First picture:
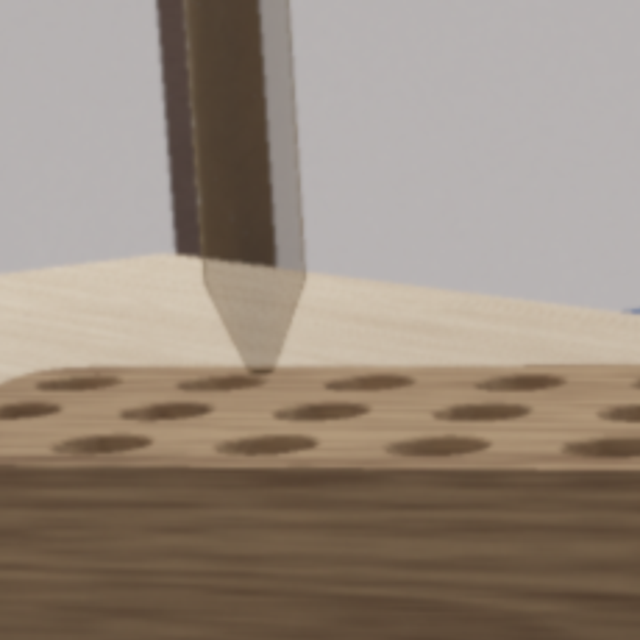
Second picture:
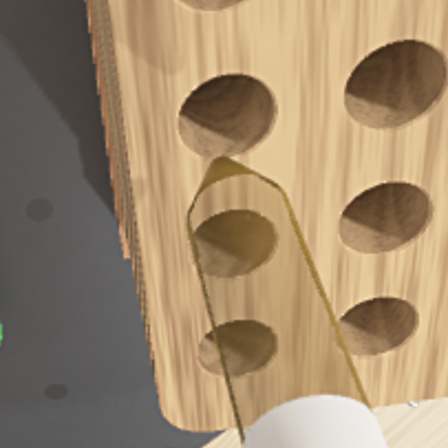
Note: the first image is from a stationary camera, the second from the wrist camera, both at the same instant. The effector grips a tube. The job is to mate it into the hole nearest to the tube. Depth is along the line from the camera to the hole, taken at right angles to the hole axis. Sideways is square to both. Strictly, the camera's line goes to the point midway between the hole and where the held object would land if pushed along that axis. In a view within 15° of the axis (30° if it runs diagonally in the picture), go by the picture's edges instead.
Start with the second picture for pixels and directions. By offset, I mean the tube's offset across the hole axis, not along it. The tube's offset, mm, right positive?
-3.2 mm
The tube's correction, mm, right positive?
3.2 mm
